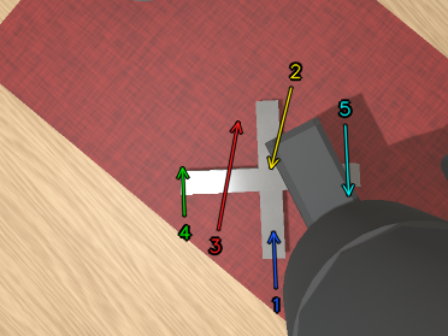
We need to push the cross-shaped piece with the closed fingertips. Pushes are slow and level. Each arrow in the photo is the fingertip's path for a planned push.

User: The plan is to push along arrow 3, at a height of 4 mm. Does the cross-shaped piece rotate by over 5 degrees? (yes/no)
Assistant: yes
